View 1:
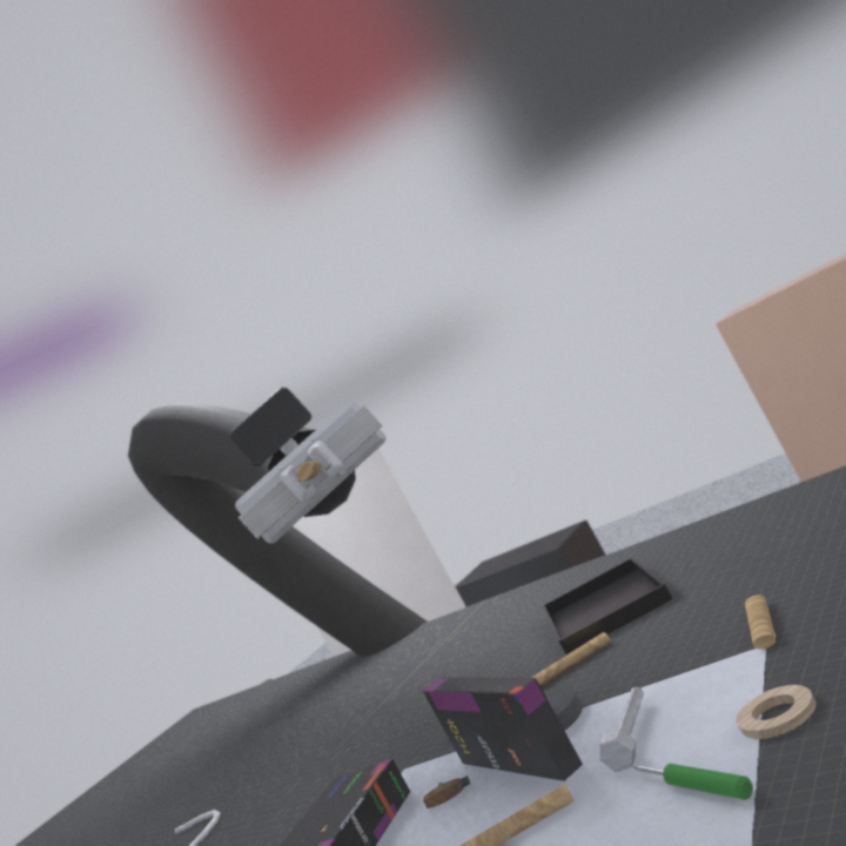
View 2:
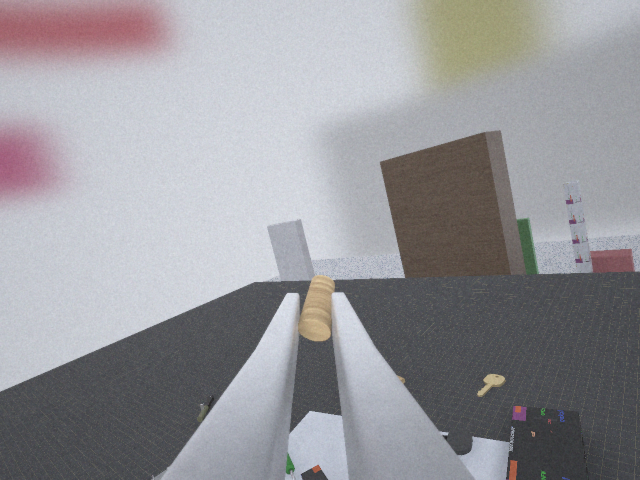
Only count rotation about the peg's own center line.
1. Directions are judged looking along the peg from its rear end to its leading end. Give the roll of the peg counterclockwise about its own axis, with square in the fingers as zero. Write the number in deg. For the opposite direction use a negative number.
-16.5
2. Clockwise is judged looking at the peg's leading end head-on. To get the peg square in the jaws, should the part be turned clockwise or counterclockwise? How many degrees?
16.5° clockwise
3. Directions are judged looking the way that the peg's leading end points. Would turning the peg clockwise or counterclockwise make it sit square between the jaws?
counterclockwise
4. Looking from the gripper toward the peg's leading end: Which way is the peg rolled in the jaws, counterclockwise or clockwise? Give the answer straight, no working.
clockwise
